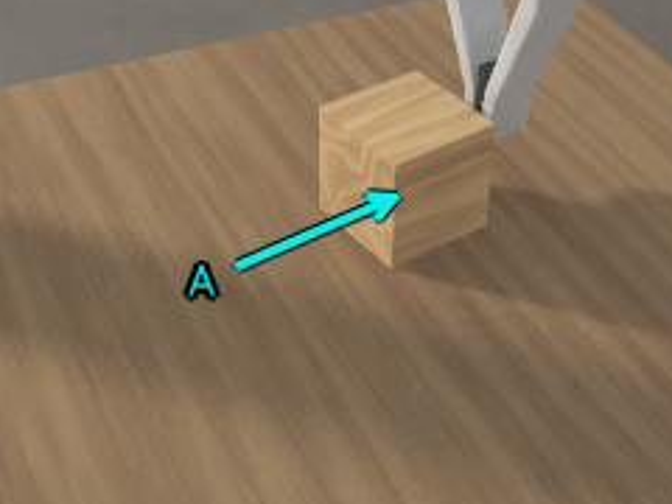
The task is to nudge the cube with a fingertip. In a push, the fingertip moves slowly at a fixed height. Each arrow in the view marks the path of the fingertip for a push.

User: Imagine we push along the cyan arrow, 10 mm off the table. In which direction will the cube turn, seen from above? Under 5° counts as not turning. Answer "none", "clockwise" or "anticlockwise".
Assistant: none
